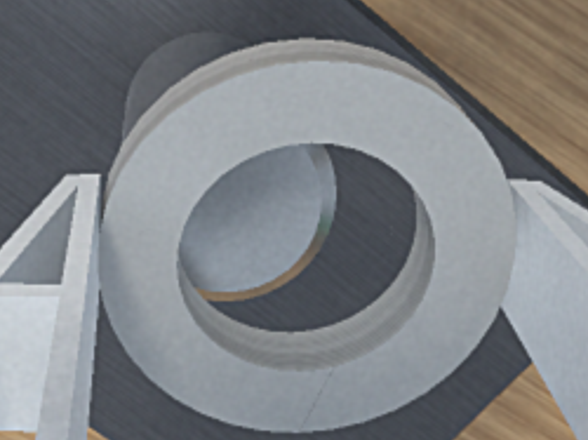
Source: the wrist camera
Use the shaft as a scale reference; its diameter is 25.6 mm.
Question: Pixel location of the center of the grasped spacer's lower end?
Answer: (295, 229)
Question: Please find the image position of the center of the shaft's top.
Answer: (227, 204)
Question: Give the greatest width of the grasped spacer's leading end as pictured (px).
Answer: 394
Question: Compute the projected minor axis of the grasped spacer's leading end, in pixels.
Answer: 347
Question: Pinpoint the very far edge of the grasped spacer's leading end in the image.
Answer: (343, 382)
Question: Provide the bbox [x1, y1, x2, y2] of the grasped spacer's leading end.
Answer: [100, 38, 491, 390]
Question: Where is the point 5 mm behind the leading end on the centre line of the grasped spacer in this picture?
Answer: (301, 249)
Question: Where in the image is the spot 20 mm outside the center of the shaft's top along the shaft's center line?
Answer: (241, 267)
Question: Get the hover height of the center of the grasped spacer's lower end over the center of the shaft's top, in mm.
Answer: 2.8
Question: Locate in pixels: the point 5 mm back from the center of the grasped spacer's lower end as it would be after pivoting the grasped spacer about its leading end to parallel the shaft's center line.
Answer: (301, 244)
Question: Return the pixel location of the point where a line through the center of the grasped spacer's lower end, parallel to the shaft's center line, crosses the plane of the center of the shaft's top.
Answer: (292, 221)
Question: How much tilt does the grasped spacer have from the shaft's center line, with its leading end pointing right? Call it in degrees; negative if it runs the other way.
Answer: 2
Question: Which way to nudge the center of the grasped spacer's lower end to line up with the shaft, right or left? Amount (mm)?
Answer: 6.5 mm left
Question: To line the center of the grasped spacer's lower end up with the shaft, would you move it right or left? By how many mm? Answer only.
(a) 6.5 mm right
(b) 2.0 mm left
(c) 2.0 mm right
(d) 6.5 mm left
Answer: d
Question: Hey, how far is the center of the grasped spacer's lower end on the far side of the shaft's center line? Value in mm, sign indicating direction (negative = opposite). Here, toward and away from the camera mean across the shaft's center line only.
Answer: 4.3
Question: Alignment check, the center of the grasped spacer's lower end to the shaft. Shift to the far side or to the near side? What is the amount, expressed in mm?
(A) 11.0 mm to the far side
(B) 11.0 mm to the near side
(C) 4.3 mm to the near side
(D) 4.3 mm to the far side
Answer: C
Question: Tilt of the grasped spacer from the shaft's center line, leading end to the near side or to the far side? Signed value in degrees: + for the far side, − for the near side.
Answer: -7
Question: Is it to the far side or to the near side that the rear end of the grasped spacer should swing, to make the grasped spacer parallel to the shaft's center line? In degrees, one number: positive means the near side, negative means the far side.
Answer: 7
